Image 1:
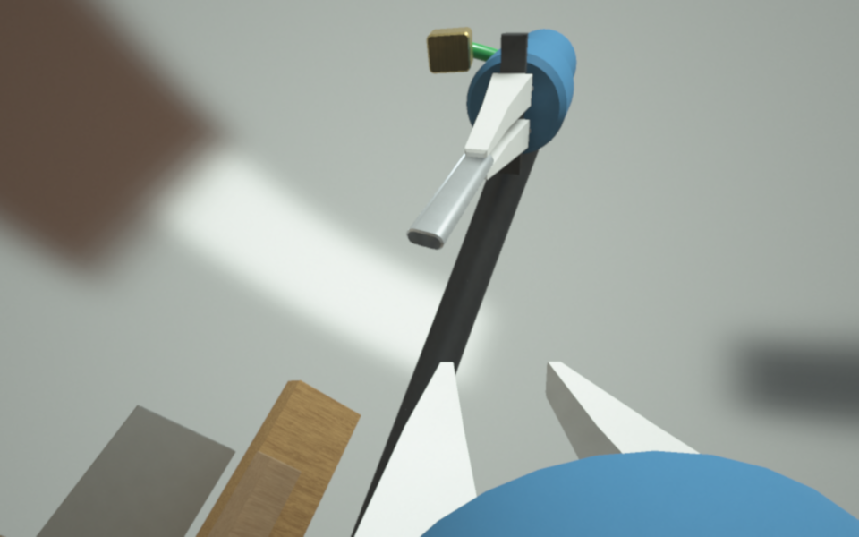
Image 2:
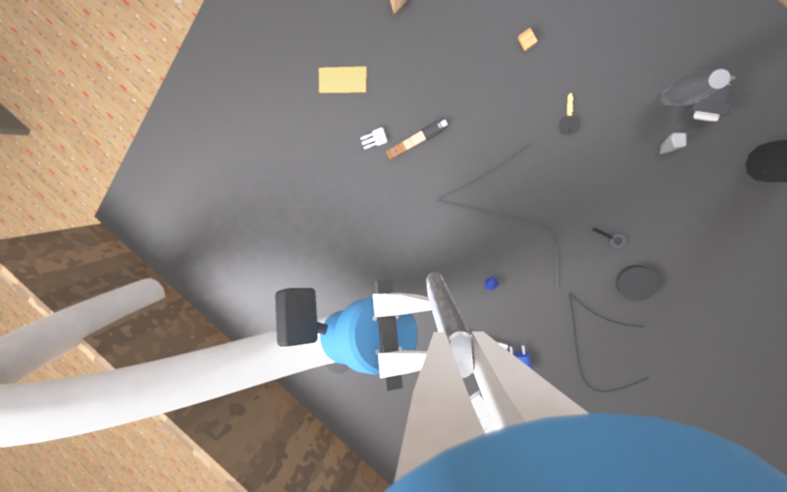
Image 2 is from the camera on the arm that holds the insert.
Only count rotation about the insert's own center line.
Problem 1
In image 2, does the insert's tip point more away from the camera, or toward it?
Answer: Away
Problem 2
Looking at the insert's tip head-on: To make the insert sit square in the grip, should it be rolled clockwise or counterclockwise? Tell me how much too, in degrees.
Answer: Counterclockwise, 6.3°
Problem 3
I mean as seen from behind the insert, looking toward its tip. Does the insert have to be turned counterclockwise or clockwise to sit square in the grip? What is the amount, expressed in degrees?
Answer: Clockwise, 6.3°
